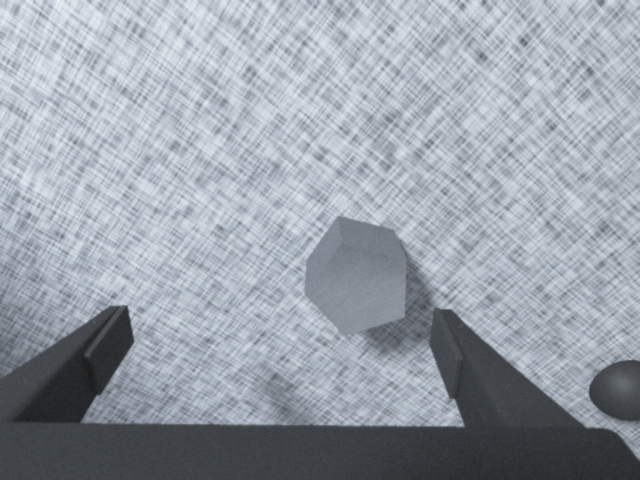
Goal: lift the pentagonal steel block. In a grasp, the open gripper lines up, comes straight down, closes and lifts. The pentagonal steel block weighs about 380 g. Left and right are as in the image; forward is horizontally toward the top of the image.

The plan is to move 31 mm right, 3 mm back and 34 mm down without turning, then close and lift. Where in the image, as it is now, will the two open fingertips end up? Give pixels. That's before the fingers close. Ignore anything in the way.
[233, 283] and [481, 286]

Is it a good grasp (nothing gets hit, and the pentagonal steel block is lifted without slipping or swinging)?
Yes

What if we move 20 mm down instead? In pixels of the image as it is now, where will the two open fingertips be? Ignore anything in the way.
[151, 295] and [419, 298]
